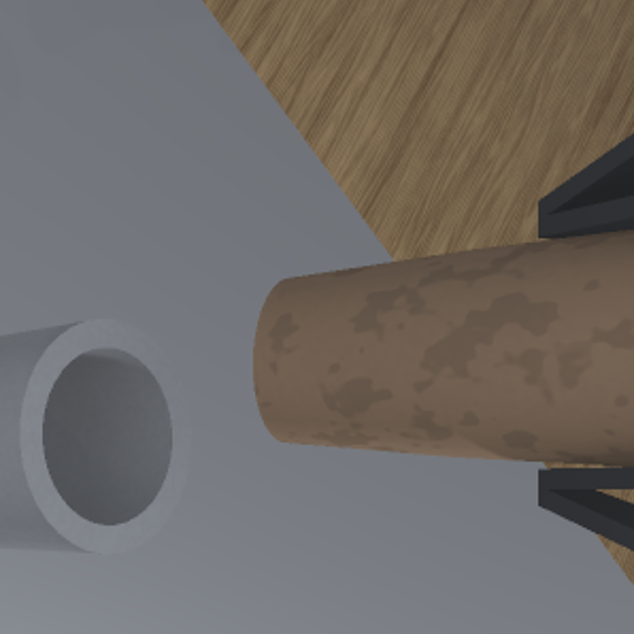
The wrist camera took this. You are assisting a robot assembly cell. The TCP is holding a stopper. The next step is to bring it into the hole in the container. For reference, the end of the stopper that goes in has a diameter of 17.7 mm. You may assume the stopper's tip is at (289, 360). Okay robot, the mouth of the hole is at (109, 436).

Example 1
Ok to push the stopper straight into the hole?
Not yet. Swing the stopper's tail end 4° toward the top of the picture and 13° nearer to the camera, pivoting on its tip. Move the stopper 5.8 mm toward the bottom of the picture and 10.6 mm nearer to the camera. Then guide it straight in.
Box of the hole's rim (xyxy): [42, 347, 172, 525]
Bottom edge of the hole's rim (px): (115, 524)
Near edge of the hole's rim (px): (42, 443)
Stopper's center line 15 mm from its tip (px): (476, 354)
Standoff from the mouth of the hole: 12.4 mm
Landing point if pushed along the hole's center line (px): (178, 373)
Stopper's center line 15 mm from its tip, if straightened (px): (457, 342)
